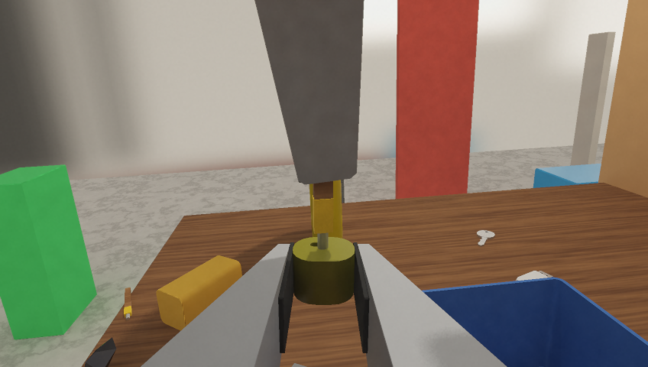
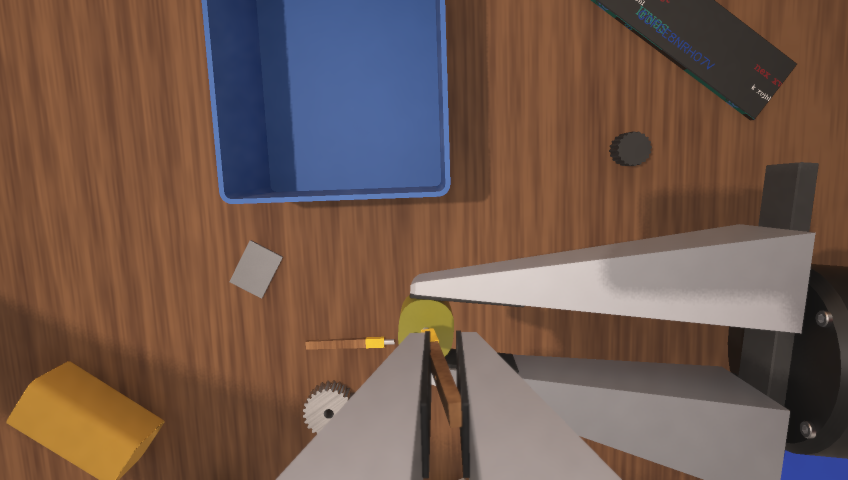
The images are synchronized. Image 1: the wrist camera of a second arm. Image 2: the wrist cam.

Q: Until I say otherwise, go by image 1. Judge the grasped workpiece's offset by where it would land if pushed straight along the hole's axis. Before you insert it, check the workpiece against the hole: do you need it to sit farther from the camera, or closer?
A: Farther
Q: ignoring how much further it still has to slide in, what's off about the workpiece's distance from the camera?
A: it's too close
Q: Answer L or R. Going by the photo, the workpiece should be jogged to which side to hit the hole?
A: L
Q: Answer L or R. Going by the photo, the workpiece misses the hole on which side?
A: R
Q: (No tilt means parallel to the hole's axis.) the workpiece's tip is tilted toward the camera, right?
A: no
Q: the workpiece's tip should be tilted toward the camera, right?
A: yes
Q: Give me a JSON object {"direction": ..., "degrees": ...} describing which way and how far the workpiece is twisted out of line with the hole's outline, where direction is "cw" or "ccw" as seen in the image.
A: {"direction": "ccw", "degrees": 9}
